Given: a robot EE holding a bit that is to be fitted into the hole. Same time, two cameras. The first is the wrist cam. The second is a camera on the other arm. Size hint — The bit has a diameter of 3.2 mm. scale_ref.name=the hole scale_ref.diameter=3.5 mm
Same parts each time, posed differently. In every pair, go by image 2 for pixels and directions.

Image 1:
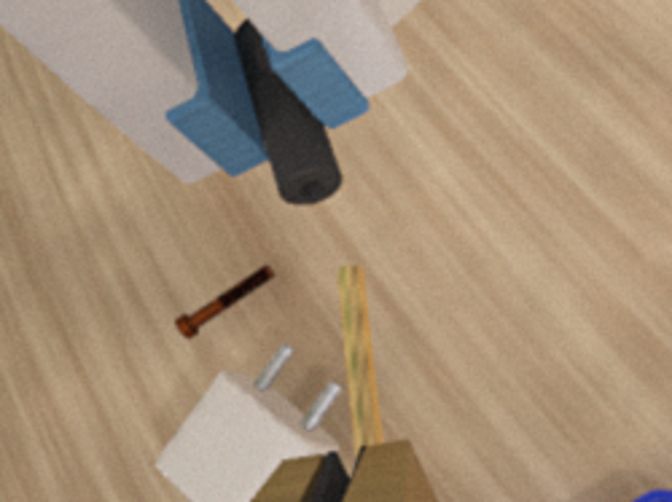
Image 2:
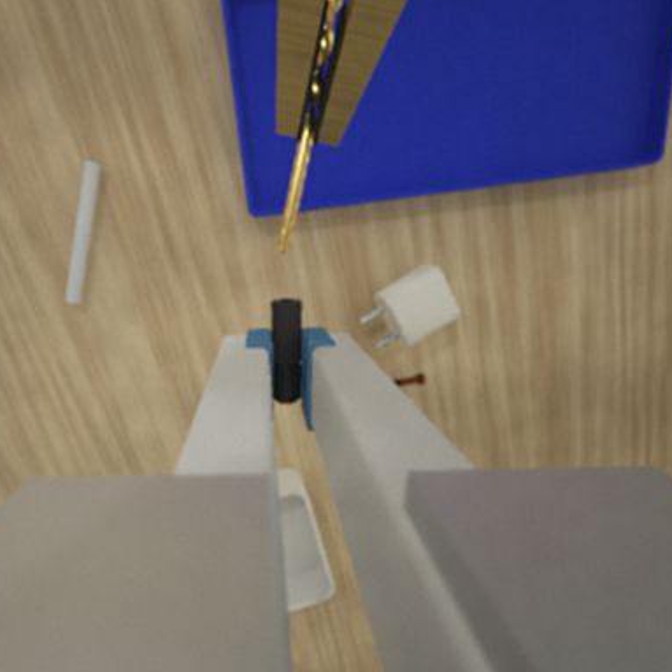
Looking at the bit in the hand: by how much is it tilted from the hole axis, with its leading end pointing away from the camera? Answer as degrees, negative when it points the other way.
3

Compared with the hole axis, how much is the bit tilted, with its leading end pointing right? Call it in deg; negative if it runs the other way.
-12

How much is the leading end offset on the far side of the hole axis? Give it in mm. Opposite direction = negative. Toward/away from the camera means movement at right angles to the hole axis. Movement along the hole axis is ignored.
1.1

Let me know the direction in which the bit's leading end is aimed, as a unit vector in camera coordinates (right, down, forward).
[-0.19, 0.90, 0.39]

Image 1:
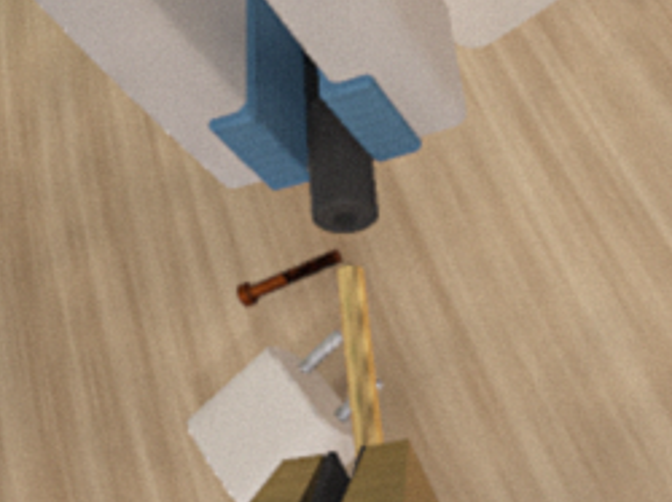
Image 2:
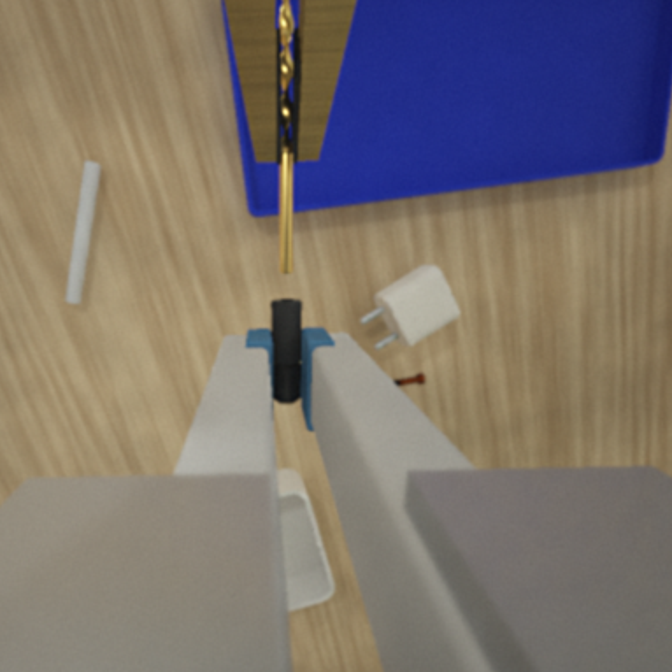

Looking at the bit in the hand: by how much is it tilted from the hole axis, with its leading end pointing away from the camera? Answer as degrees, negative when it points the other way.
0

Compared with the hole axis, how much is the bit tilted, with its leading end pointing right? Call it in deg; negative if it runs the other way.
0

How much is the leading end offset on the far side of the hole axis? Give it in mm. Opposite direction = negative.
0.0

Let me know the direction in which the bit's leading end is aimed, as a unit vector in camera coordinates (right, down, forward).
[0.02, 0.94, 0.35]

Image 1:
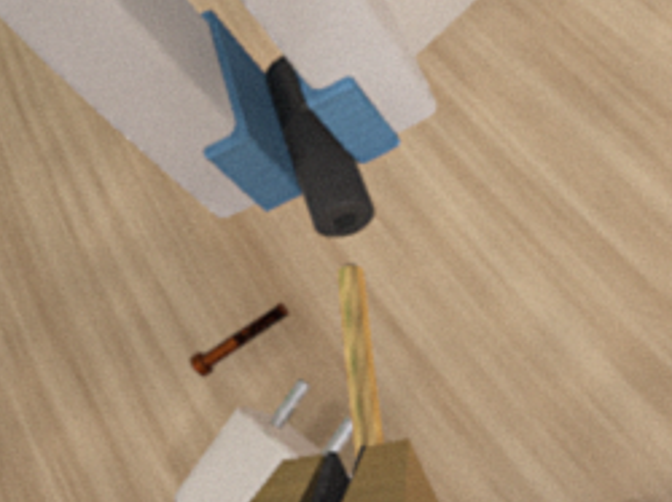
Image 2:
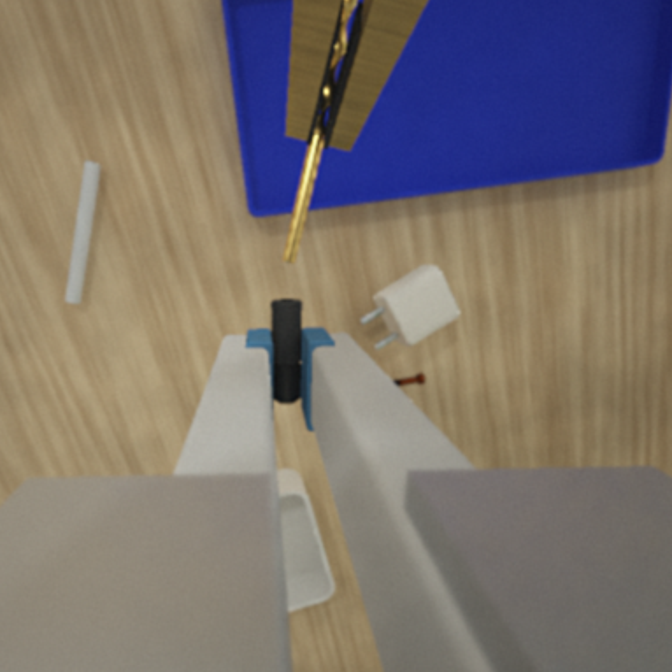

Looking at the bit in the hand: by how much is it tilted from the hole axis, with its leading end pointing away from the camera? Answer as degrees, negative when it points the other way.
0

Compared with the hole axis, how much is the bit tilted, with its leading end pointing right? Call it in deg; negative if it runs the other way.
-14

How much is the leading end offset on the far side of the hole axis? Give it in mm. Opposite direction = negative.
-5.5

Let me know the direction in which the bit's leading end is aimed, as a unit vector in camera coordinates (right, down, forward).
[-0.21, 0.91, 0.36]
